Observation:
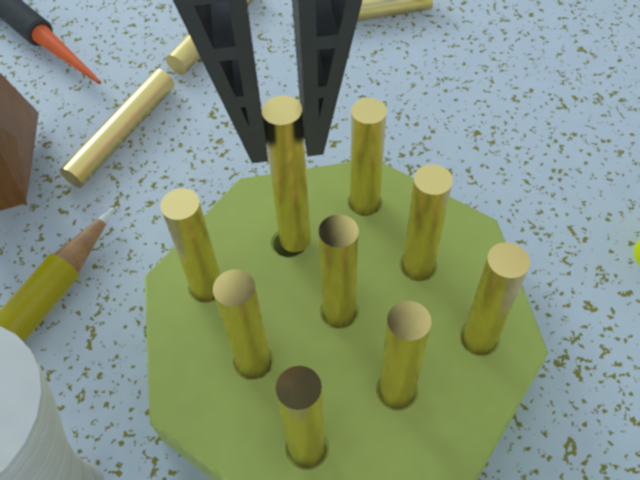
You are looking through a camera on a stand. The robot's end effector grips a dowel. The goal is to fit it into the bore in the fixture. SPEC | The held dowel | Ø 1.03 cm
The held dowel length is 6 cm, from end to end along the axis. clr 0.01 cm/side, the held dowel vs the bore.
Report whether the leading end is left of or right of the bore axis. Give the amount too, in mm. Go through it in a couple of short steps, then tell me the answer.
Leading end at (295, 238), bore at (288, 242)
Gap along the axis ≈ 2.3 mm
Pushed straight in, it lands at (295, 242)
Its miss has a component of 6.7 px right
Scale that way ≈ 3.04 px/mm
Offset = 6.7 / 3.04 = 2.2 mm
=> right, 2.2 mm

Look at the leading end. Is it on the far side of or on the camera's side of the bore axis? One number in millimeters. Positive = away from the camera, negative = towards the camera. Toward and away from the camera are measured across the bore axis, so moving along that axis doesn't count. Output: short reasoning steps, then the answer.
Leading end at (295, 238), bore at (288, 242)
Gap along the axis ≈ 2.3 mm
Pushed straight in, it lands at (295, 242)
Its miss has a component of 0.8 px towards the camera
Scale that way ≈ 2.54 px/mm
Offset = 0.8 / 2.54 = 0.3 mm
=> -0.3

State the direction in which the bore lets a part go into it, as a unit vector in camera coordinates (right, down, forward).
[0.03, 0.56, 0.83]

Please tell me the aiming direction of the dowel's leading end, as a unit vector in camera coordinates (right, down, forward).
[0.03, 0.56, 0.83]

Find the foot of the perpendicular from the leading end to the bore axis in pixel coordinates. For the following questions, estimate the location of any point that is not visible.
(288, 238)

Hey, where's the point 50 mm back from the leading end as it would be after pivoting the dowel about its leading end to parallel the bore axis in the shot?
(284, 135)
